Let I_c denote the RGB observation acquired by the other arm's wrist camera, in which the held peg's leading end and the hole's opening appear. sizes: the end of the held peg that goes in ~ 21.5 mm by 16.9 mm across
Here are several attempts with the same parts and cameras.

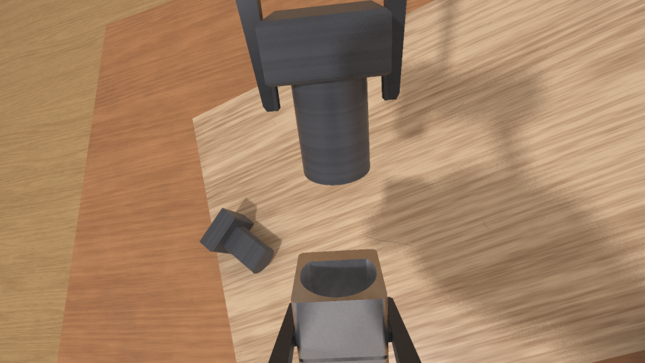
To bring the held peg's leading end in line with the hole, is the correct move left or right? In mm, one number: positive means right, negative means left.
-2.0

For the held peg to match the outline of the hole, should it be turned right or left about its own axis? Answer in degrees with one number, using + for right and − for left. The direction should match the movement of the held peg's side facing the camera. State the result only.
0

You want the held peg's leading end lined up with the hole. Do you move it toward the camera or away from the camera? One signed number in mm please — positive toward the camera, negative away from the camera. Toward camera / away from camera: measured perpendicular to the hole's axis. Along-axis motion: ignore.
14.3

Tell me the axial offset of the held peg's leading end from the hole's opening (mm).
29.8

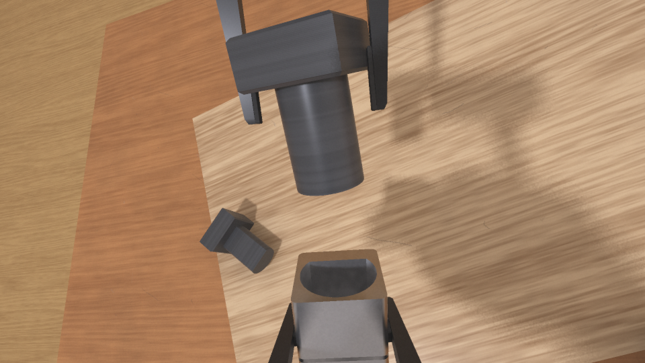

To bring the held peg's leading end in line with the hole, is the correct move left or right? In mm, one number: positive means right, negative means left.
0.2

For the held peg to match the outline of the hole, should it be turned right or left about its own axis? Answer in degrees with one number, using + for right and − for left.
21

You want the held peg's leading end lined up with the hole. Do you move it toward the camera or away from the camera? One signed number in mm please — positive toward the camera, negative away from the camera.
10.5

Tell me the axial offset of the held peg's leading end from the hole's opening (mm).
26.0

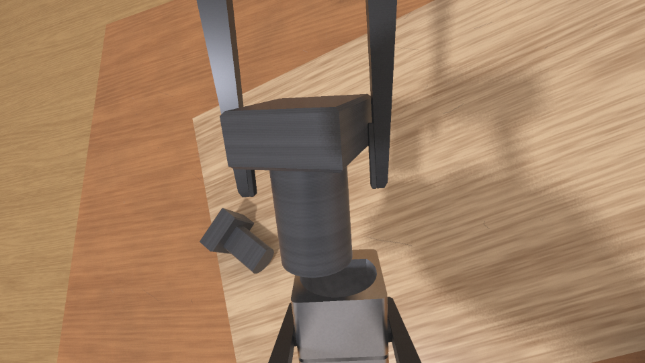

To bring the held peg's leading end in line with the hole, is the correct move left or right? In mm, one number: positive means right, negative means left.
6.0

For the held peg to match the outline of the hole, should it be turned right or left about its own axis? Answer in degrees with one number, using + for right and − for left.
19

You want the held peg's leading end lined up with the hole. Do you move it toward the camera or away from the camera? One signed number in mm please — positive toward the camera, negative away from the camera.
-0.8

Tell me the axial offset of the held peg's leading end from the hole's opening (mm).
6.7
